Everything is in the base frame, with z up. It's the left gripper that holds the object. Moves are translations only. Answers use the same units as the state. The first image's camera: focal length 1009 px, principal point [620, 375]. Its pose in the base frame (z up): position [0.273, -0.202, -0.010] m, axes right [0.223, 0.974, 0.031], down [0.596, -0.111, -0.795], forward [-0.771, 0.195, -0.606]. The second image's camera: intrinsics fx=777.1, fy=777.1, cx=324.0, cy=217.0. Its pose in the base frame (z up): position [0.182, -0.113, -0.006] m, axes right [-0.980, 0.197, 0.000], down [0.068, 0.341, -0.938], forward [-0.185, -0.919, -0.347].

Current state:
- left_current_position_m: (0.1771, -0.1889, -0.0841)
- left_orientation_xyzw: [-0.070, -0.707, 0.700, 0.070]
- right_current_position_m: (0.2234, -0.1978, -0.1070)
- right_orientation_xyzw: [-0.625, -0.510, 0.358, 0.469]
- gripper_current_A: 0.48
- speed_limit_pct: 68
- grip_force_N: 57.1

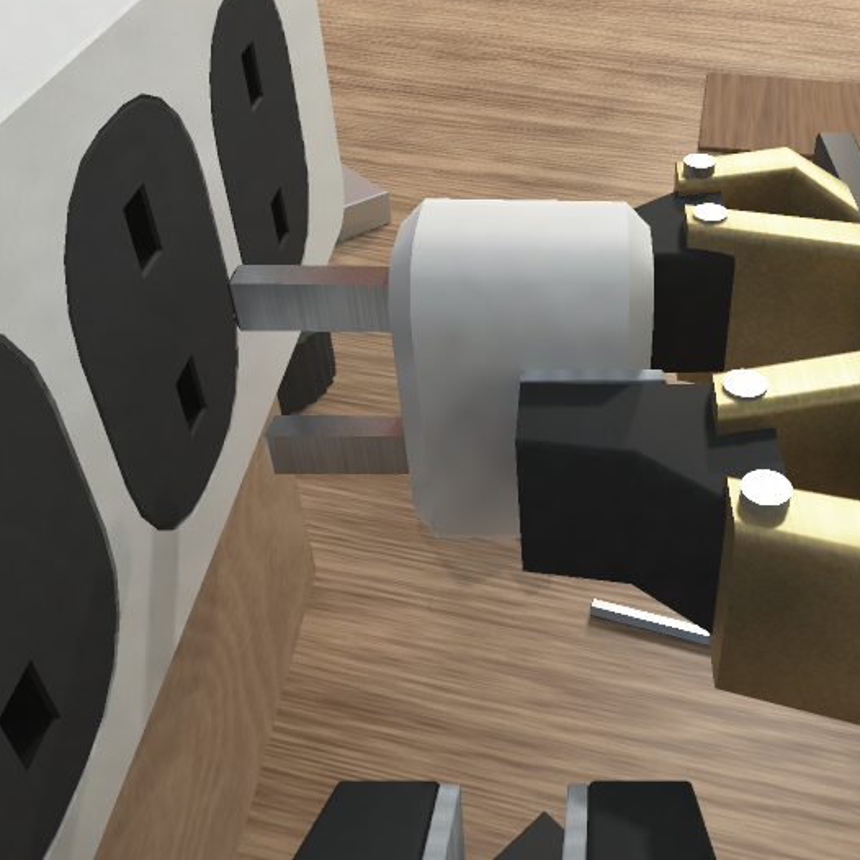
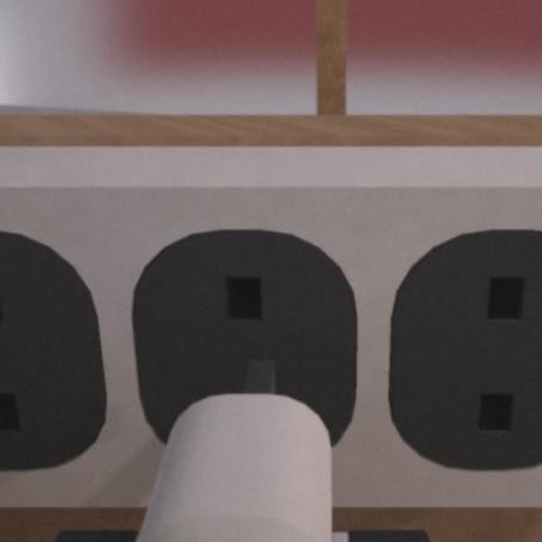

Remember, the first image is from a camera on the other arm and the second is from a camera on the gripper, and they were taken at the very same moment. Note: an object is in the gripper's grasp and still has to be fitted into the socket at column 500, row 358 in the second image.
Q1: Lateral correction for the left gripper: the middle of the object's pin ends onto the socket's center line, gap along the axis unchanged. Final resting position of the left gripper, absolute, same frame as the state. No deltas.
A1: (0.1382, -0.1811, -0.0738)
